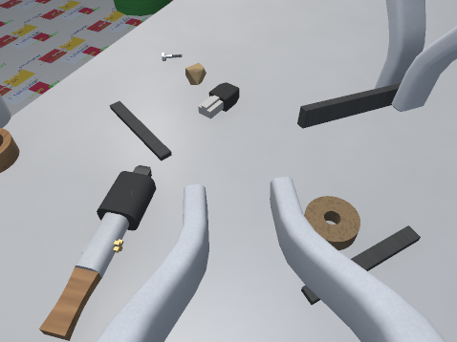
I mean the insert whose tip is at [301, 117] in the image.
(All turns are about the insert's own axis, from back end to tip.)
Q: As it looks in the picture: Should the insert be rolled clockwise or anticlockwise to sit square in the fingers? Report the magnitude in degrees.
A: 5 degrees clockwise

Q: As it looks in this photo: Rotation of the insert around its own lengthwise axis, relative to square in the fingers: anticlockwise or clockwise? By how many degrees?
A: 5 degrees anticlockwise

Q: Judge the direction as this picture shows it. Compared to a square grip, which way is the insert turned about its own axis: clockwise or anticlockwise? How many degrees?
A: 5 degrees anticlockwise

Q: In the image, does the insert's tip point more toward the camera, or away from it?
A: toward
